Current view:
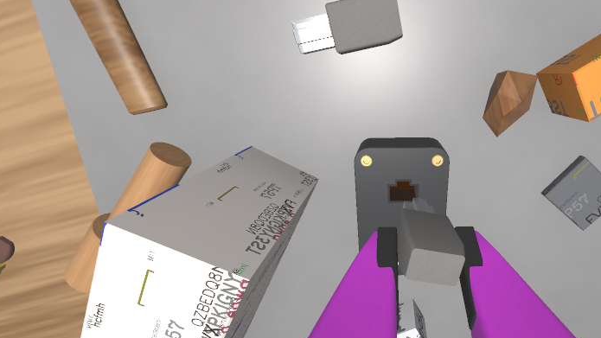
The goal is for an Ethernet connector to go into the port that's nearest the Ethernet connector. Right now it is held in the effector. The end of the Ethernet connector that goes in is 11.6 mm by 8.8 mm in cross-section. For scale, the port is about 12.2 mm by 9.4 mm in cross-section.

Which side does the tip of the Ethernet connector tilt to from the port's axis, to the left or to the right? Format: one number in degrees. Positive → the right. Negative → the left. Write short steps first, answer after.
Tip at (416,210)
30 mm back along its center line: (427,246)
If it were straight, that would be at (423,249)
The difference has a component of 5.1 px to the right
At about 3.16 px/mm, that's 5.1 / 3.16 = 1.6 mm
Its tail end leans asin(1.6 / 30) = 3° that way, so its tip points to the left
Final answer: -3
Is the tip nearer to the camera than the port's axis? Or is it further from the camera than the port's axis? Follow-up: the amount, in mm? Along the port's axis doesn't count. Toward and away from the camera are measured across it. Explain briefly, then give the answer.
Tip at (416,210), port at (403,193)
Gap along the axis ≈ 15.0 mm
Pushed straight in, it lands at (413,197)
Its miss has a component of 5.0 px further from the camera
Scale that way ≈ 2.06 px/mm
Offset = 5.0 / 2.06 = 2.4 mm
Final answer: 2.4 mm further
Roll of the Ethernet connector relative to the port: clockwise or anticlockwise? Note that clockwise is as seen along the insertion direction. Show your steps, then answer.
Across its tip, its midline runs from (402,208) to (429,213)
Matched to the port, that would run from (401,211) to (430,210)
So it's rolled about 12° clockwise
Final answer: Clockwise
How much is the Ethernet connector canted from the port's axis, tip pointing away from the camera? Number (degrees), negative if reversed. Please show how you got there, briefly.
Tip at (416,210)
30 mm back along its center line: (427,246)
If it were straight, that would be at (423,249)
The difference has a component of 2.7 px nearer to the camera
At about 2.72 px/mm, that's 2.7 / 2.72 = 1.0 mm
Its tail end leans asin(1.0 / 30) = 2° that way, so its tip points further from the camera
Final answer: 2
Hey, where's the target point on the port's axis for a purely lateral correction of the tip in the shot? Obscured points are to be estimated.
(404,206)
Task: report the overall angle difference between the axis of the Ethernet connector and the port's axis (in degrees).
4
